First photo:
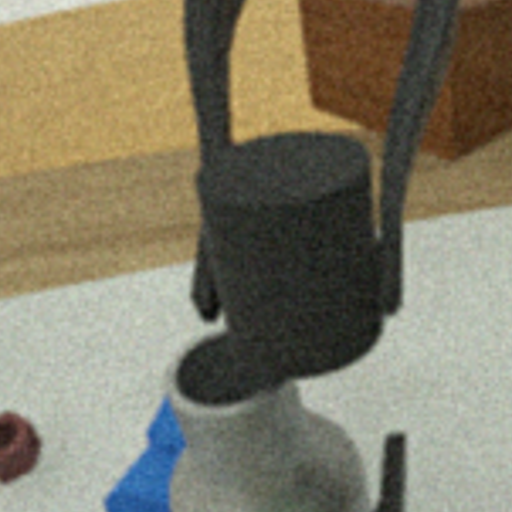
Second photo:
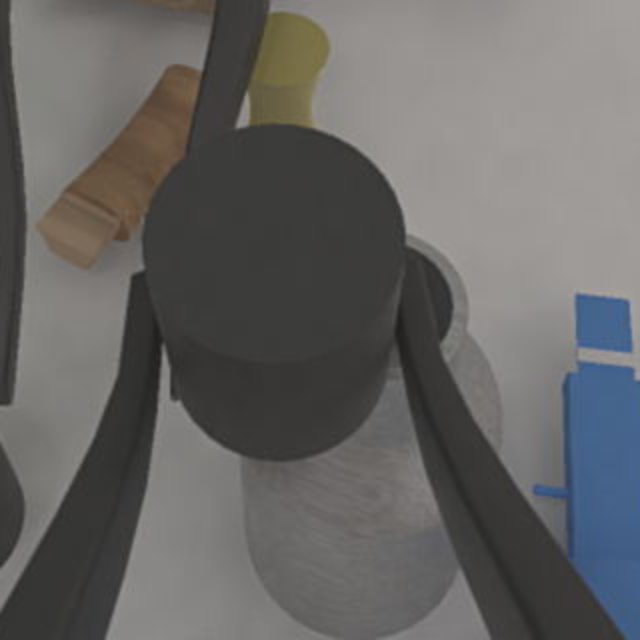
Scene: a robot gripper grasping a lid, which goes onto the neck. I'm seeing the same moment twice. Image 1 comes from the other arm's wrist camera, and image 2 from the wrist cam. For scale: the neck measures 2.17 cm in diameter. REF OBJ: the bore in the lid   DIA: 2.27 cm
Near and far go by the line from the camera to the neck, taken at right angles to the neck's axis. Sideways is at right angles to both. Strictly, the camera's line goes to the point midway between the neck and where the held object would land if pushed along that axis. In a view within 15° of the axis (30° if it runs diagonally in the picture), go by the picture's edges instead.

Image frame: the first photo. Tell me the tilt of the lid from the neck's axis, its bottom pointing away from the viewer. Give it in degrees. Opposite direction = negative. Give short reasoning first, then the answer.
If it were straight, the lid would be seen about 50° from end-on
It's seen about 54° from end-on
Its tail end leans 54 - 50 = 4° away from the viewer, so its bottom points toward the viewer
Answer: -4
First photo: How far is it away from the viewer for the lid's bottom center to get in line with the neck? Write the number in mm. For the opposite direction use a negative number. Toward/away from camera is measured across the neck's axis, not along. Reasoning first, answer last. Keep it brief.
The first photo: bottom at (306, 329), neck at (226, 367)
The second photo: bottom at (279, 351), neck at (382, 301)
Let g be the gap along the axis, d the offset away from the first photo's camera, and s the offset to the right in the first photo
s ≈ 14.5 mm
In the first photo it looks 1.9 mm out along the axis: 0.75 g + 0.66 d - 0.05 s = 1.9
In the second photo it looks -7.5 mm out along the axis: 0.49 g - 0.75 d - 0.44 s = -7.5
Solving: g = 1.4 mm, d = 2.4 mm
Answer: -2.4
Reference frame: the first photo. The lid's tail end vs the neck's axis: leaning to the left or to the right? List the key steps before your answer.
Bottom at (306, 329)
20 mm back along its center line: (290, 223)
If it were straight, that would be at (286, 229)
The difference has a component of 5.4 px to the right
At about 6.59 px/mm, that's 5.4 / 6.59 = 0.8 mm
Its tail end leans asin(0.8 / 20) = 2° that way, so its bottom points to the left
Answer: Right
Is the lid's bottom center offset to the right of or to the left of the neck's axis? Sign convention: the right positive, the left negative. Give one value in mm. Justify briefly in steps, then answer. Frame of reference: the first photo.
Bottom at (306, 329), neck at (226, 367)
Gap along the axis ≈ 1.4 mm
Pushed straight on, it lands at (307, 336)
Its miss has a component of 87.1 px to the right
Scale that way ≈ 6.01 px/mm
Offset = 87.1 / 6.01 = 14.5 mm
Answer: 14.5
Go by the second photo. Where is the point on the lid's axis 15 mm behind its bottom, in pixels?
(277, 298)
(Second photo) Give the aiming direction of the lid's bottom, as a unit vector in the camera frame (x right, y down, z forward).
[0.02, 0.60, 0.80]
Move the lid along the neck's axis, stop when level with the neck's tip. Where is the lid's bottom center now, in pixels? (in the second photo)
(279, 357)
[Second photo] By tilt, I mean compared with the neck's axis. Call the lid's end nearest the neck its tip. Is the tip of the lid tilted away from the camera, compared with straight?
Yes
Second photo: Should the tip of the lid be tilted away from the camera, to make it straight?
No
